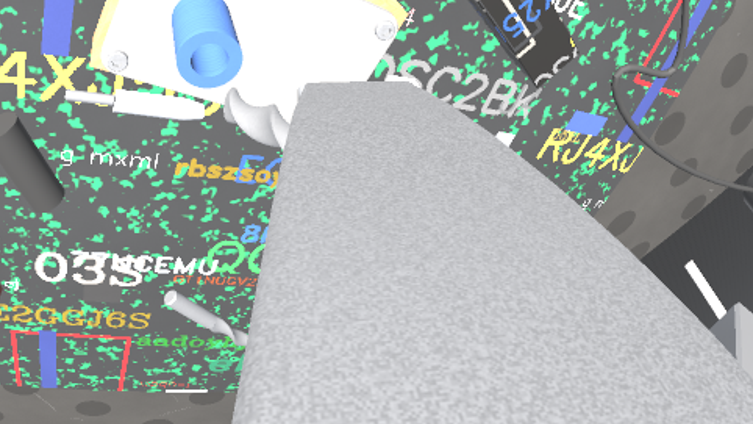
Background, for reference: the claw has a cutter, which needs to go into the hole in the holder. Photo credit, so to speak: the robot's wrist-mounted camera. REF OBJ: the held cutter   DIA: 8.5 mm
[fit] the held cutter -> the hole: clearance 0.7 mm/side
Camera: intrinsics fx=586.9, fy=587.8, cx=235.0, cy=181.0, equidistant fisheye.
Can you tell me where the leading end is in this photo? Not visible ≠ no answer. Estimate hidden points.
(231, 104)
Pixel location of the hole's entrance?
(209, 60)
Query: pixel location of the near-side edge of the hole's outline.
(205, 44)
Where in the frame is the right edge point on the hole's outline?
(228, 56)
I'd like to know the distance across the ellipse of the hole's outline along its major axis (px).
38
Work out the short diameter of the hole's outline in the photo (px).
32
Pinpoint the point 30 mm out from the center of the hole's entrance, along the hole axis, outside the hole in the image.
(224, 130)
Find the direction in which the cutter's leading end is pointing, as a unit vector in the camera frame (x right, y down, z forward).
[-0.38, -0.31, 0.87]
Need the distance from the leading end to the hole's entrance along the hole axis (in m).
0.0191
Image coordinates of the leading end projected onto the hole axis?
(218, 102)
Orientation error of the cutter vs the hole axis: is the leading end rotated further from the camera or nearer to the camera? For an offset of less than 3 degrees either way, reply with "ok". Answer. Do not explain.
further
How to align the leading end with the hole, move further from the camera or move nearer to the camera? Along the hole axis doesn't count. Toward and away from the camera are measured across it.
nearer
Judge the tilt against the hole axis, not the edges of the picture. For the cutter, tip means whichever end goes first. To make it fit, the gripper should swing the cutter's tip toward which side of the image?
Right
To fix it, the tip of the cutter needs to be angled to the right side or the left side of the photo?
It needs to be angled to the right side.
